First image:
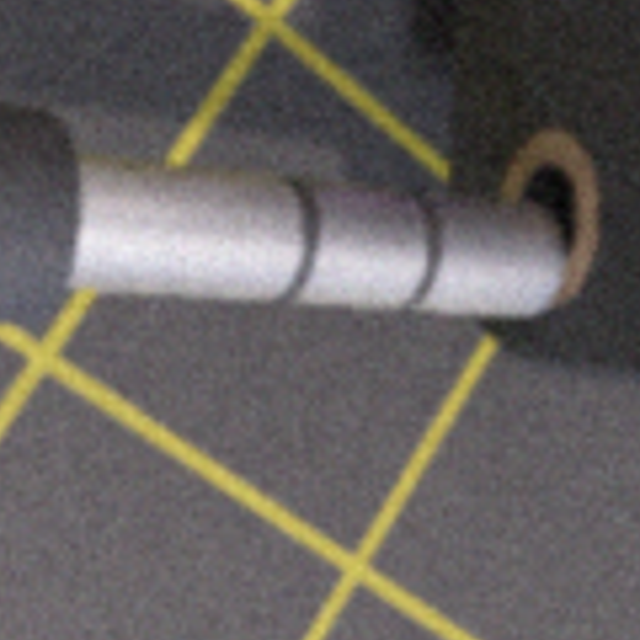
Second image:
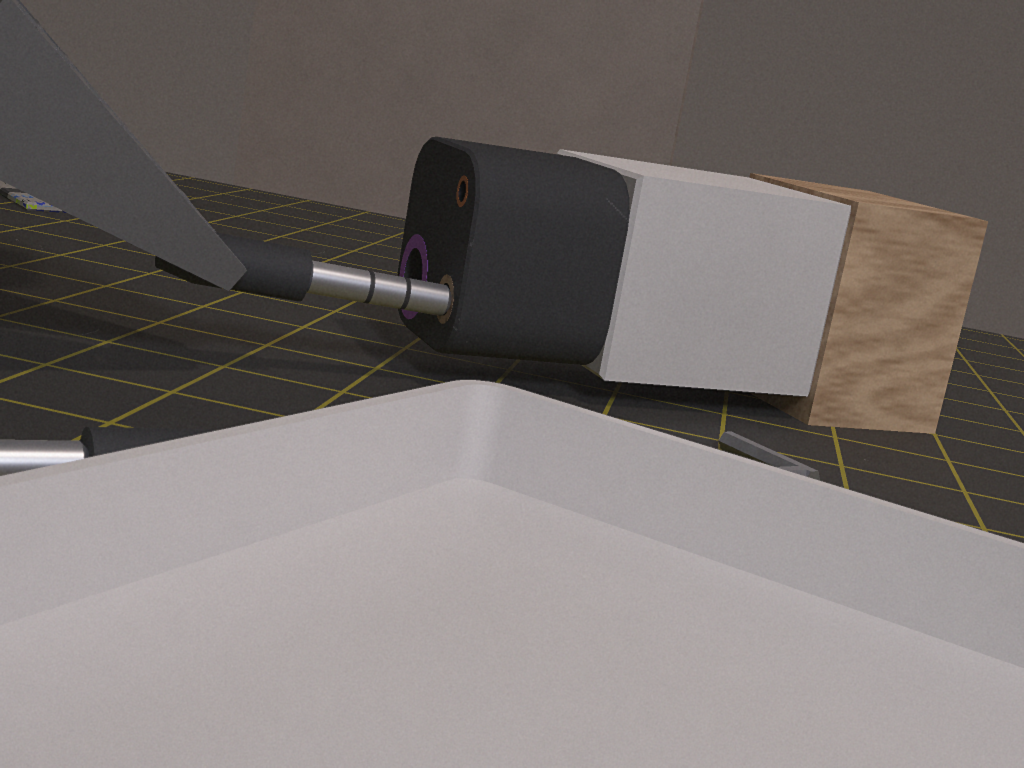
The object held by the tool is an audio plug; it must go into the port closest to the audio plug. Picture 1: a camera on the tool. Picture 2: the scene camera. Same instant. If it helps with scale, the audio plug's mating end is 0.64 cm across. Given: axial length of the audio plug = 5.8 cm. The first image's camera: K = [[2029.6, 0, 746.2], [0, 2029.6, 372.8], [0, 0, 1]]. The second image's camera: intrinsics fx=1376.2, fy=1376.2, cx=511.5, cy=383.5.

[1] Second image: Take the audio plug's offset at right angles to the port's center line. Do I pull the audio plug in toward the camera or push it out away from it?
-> Push it out away from the camera, 2.3 mm.

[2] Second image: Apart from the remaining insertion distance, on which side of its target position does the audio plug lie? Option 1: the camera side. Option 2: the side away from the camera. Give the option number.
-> 1

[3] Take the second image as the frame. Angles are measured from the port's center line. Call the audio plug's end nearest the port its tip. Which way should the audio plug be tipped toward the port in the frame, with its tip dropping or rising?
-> rising

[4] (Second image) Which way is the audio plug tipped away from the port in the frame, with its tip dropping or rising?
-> dropping

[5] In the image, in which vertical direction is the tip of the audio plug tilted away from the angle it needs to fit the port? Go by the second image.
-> Down
